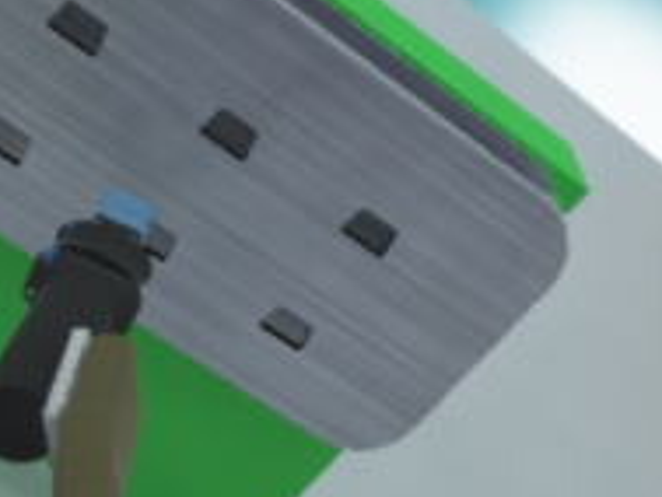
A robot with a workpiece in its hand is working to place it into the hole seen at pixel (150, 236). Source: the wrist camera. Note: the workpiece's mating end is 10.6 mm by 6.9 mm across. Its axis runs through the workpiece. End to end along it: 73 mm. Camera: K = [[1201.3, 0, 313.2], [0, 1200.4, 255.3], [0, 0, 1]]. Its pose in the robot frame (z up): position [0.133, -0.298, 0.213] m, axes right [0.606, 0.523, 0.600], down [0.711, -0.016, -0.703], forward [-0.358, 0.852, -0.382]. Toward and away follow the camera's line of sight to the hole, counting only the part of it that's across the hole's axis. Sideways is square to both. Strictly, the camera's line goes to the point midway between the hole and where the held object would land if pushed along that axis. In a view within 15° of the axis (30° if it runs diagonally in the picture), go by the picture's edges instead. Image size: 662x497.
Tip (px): (128, 210)
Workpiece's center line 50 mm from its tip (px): (59, 339)
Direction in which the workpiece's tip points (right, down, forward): [0.07, -0.42, 0.90]
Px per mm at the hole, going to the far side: 4.4
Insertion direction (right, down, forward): [0.04, -0.45, 0.89]
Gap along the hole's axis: 14 mm
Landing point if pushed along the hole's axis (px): (140, 179)
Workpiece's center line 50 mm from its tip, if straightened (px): (69, 349)
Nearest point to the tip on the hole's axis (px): (138, 269)

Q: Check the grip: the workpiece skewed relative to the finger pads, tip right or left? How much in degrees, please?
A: Right, 2.8°

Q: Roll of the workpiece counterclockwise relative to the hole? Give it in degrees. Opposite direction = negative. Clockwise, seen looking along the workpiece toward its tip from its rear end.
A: 10.2

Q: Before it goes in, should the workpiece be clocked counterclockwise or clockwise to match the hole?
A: clockwise

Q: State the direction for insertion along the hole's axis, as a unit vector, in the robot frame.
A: [-0.62, 0.79, 0.00]

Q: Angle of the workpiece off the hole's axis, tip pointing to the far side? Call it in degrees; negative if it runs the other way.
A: 1.1

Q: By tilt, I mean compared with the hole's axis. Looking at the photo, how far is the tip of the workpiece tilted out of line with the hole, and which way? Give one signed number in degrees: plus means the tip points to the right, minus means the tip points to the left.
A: 2.2°

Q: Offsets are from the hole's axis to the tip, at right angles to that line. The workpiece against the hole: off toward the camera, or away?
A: toward the camera

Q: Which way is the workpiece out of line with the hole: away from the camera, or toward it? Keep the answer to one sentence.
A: It is out of line toward the camera.

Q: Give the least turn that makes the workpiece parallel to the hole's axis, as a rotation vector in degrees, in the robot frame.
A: [0, 0, 2]

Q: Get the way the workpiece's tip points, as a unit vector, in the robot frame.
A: [-0.58, 0.81, -0.01]

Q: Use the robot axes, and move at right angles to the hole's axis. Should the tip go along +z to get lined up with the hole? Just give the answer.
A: No
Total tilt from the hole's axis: 2.5°
